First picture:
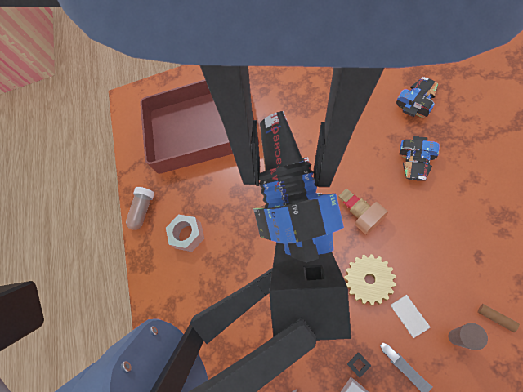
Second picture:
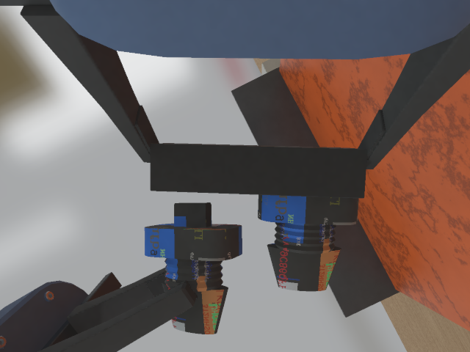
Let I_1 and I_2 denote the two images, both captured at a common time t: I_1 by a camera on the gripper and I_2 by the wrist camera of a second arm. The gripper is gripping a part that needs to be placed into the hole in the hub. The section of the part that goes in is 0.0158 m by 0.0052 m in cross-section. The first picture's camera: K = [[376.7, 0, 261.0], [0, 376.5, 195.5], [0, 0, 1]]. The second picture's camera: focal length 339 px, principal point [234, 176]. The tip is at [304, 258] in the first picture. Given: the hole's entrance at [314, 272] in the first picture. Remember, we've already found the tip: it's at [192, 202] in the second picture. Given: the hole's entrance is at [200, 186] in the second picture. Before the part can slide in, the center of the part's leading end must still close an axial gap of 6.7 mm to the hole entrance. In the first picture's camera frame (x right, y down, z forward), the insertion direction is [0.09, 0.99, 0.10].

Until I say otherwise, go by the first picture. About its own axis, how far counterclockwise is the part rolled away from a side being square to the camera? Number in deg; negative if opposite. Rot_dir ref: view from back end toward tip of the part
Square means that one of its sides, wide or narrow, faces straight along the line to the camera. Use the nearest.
19
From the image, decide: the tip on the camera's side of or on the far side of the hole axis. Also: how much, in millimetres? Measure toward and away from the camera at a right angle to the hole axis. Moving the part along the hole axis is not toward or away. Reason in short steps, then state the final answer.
The first picture: tip at [304, 258], hole at [314, 272]
The second picture: tip at [192, 202], hole at [200, 186]
Let g be the gap along the axis, d the offset away from the first picture's camera, and s the offset to the right in the first picture
s ≈ -3.2 mm
In the first picture it looks 5.4 mm out along the axis: 0.95 g + 0.3 d = 5.4
In the second picture it looks -3.5 mm across the axis (right is positive): 0.99 d + 0.13 s = -3.5
Solving: g = 6.7 mm, d = -3.1 mm
=> camera's side, 3.1 mm
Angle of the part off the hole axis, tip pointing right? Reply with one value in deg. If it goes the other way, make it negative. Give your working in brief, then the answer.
Tip at [304, 258]
50 mm back along its center line: [273, 129]
If it were straight, that would be at [293, 125]
The difference has a component of 20.5 px left
At about 2.7 px/mm, that's 20.5 / 2.7 = 7.6 mm
Its back end leans asin(7.6 / 50) = 9° that way, so its tip points right
=> 9
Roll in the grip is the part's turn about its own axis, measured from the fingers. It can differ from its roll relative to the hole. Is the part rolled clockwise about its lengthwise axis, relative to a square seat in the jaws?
no
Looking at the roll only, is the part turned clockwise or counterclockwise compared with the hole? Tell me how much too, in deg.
counterclockwise, 20°
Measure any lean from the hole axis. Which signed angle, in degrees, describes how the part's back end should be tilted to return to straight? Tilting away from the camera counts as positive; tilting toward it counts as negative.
-3°
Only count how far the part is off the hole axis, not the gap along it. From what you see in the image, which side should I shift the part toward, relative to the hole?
The right
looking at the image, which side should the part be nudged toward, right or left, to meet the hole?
right
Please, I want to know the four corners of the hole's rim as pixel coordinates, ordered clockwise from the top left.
[304, 266], [320, 265], [324, 278], [306, 279]
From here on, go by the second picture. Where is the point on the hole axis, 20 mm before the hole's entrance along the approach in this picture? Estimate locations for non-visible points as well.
[200, 230]
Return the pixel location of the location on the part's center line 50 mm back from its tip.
[194, 319]
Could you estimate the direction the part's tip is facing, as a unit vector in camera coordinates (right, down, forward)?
[-0.02, -1.00, 0.05]
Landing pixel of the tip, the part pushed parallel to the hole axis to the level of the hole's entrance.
[192, 187]
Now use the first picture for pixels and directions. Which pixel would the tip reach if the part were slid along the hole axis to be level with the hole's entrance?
[306, 275]
